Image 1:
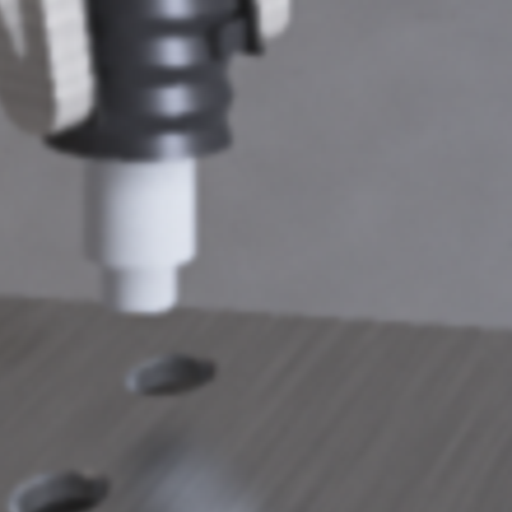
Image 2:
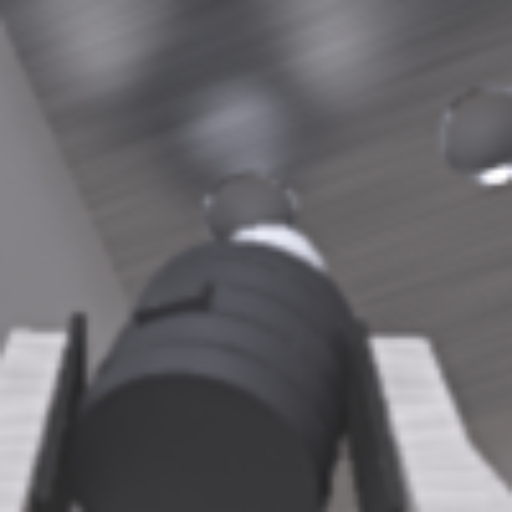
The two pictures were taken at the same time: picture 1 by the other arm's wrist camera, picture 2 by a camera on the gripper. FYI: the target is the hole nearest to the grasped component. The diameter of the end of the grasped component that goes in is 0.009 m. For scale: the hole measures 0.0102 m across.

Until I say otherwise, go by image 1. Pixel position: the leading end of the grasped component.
(137, 302)
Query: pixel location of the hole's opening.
(171, 374)
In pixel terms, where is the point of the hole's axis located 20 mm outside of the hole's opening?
(148, 223)
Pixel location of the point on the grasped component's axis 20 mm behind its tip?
(138, 138)
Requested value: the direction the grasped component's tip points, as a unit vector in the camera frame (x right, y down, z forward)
[-0.03, 0.98, 0.21]
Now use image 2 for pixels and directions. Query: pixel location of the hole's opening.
(250, 217)
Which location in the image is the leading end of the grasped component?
(276, 263)
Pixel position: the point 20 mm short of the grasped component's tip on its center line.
(244, 345)
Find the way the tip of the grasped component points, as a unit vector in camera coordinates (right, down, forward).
[0.22, -0.46, 0.86]
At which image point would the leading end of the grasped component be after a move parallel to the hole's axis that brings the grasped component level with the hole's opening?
(272, 226)
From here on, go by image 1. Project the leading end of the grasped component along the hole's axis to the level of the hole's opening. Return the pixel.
(149, 381)
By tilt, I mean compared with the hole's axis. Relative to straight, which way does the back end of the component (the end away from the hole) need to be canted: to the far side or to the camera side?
Camera side
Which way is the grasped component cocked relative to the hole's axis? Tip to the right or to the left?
left
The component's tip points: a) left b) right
a
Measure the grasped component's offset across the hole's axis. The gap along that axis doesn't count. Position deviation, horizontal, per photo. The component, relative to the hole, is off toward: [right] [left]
Left
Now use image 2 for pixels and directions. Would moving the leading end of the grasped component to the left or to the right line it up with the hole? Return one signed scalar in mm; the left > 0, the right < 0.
2.5
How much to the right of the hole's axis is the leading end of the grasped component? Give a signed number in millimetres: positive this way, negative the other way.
2.5
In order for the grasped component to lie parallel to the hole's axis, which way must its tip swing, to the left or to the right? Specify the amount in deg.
11° left
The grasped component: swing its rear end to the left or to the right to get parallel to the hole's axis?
right
